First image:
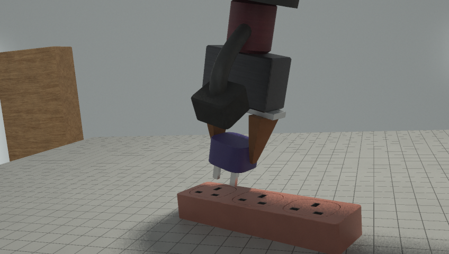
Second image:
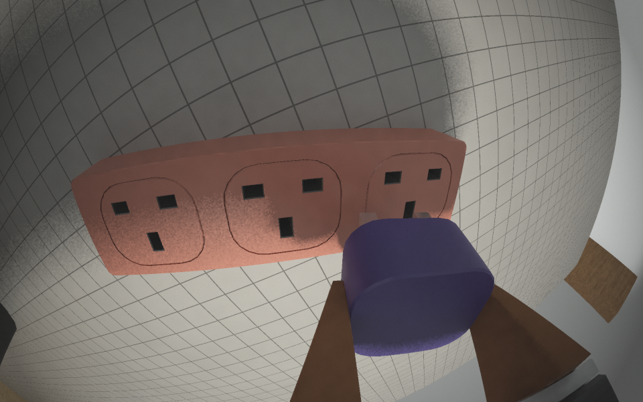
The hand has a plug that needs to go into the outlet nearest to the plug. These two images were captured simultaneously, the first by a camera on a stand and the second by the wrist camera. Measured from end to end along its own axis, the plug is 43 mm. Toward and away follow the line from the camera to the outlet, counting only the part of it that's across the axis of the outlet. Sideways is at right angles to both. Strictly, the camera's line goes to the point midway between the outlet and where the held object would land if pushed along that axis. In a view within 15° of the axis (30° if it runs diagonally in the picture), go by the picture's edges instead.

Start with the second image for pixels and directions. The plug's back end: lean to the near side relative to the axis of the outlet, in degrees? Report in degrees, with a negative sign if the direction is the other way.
10

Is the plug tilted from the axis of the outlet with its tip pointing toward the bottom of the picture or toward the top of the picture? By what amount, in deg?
10° up

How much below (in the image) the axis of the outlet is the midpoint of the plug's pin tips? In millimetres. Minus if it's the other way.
18.5
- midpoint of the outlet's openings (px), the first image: [212, 190]
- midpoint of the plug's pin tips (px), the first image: [230, 179]
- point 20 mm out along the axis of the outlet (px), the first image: [211, 171]
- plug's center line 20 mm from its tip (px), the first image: [232, 161]
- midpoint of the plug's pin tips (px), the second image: [390, 236]
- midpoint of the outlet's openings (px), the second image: [411, 195]
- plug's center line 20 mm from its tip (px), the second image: [403, 268]
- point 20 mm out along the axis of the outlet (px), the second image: [438, 218]
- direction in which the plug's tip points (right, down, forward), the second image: [0.00, -0.47, 0.88]
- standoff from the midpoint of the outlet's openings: 10.2 mm
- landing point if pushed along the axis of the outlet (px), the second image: [380, 223]
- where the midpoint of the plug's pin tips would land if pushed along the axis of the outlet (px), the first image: [231, 189]

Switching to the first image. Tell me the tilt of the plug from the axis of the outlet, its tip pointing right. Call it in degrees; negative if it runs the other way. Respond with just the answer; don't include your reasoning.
-11
